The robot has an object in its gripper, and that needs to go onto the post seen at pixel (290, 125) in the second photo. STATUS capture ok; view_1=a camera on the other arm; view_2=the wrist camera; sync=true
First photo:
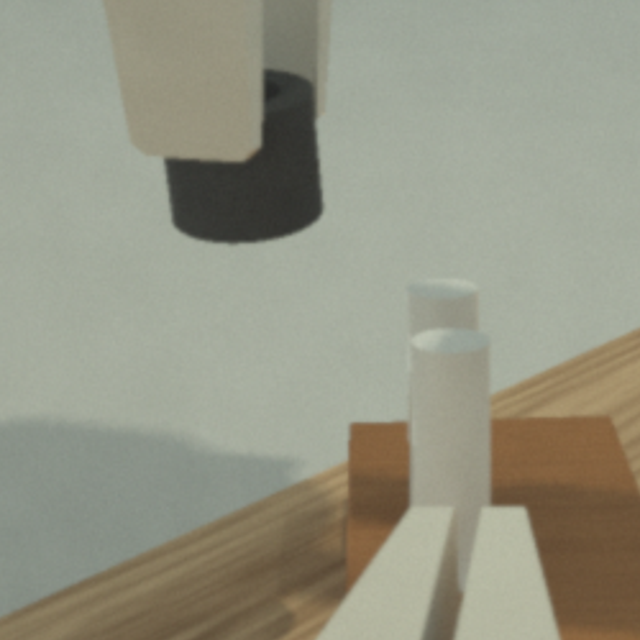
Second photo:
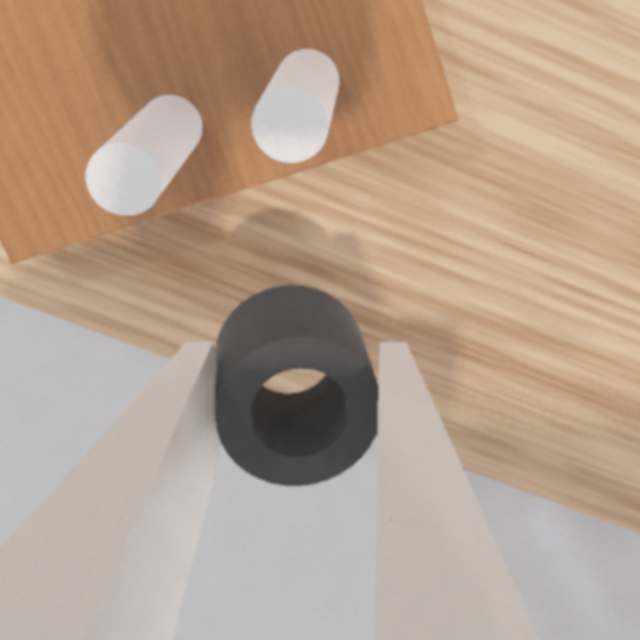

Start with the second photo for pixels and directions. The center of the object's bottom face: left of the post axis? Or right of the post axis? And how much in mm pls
9.1 mm right
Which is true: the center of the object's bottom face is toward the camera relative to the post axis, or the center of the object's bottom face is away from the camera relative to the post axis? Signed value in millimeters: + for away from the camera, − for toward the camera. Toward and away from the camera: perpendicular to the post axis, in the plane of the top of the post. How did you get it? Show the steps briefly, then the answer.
The second photo: leading end at [290, 353], post at [290, 125]
The first photo: leading end at [248, 215], post at [450, 340]
Let g be the gap along the axis, d the offset away from the second photo's camera, and s the offset to the right in the second photo
s ≈ 9.1 mm
In the second photo it looks 31.5 mm out along the axis: 0.24 g + 0.97 d - 0.11 s = 31.5
In the first photo it looks 18.9 mm out along the axis: 0.95 g + 0.16 d - 0.26 s = 18.9
Solving: g = 17.5 mm, d = 29.2 mm
So: 29.2
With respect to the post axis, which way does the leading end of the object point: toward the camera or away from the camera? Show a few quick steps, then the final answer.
Leading end at [290, 353]
10 mm back along its center line: [294, 383]
If it were straight, that would be at [283, 383]
The difference has a component of 2.9 px toward the camera
At about 6.4 px/mm, that's 2.9 / 6.4 = 0.5 mm
Its back end leans asin(0.5 / 10) = 3° that way, so its leading end points away from the camera
So: Away
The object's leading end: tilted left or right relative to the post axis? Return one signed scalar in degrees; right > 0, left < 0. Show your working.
Leading end at [290, 353]
10 mm back along its center line: [294, 383]
If it were straight, that would be at [283, 383]
The difference has a component of 10.5 px right
At about 7.12 px/mm, that's 10.5 / 7.12 = 1.5 mm
Its back end leans asin(1.5 / 10) = 9° that way, so its leading end points left
So: -9
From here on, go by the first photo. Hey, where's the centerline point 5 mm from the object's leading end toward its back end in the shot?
[245, 183]
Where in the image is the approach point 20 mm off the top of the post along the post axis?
[449, 210]
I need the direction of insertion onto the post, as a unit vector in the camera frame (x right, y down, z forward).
[-0.02, 0.95, 0.32]
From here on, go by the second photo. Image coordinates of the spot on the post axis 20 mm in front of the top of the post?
[277, 157]
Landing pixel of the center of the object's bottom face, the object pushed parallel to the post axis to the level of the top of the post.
[299, 308]
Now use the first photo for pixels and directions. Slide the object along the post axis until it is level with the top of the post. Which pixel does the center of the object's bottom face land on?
[254, 326]
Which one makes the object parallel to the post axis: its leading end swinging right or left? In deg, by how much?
3 degrees left
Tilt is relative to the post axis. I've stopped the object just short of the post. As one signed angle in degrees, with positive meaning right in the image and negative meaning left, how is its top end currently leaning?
-3°
